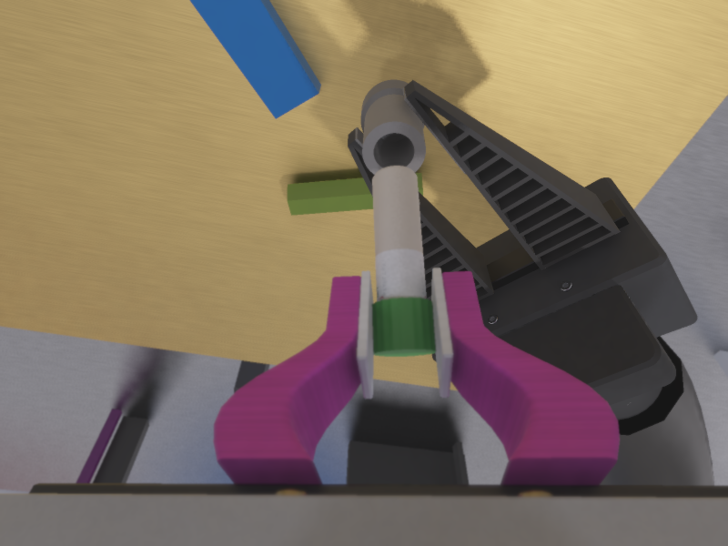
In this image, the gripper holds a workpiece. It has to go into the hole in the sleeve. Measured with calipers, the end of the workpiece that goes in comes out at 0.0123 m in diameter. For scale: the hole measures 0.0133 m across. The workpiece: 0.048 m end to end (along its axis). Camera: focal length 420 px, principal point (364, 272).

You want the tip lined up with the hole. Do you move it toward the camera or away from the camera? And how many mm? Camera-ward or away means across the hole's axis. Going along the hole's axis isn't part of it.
Away, 5.3 mm
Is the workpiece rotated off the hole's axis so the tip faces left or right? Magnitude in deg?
Left, 1.3°
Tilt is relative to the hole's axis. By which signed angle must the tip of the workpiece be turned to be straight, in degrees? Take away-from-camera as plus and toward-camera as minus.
+29.5°
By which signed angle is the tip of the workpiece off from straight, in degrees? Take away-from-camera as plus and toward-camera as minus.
-29.5°
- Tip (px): (394, 176)
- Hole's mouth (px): (393, 152)
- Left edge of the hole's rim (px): (373, 153)
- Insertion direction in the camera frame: [0.04, -0.69, 0.73]
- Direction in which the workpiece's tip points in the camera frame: [-0.03, -0.95, 0.30]
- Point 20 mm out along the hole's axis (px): (395, 185)
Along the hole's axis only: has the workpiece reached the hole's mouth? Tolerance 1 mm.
No
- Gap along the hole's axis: 24.1 mm
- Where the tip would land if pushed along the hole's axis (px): (393, 136)
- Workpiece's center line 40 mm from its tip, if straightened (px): (397, 277)
